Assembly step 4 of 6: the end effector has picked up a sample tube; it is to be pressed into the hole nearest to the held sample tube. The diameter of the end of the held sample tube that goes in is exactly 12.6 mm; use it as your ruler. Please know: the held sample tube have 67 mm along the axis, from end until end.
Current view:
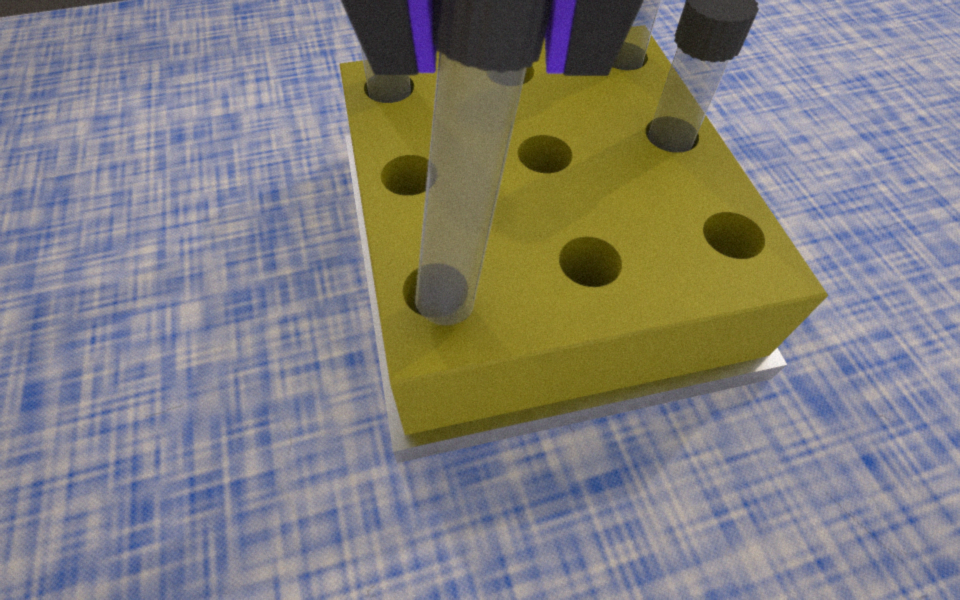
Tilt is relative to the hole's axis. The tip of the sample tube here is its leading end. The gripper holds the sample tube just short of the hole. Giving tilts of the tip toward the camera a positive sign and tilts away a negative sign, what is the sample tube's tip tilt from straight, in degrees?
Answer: +7°
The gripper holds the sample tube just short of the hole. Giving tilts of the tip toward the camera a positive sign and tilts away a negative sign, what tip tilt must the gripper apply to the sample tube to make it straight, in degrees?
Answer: -7°
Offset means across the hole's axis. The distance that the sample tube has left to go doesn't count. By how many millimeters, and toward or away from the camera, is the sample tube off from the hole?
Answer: 6.2 mm toward the camera.
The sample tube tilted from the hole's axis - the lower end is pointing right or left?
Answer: Left
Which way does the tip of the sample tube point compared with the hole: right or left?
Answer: Left
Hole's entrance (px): (435, 289)
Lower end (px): (444, 304)
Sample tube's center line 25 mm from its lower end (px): (457, 217)
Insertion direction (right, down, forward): [-0.01, 0.54, 0.84]
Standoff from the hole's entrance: 3.2 mm
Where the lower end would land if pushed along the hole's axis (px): (444, 312)
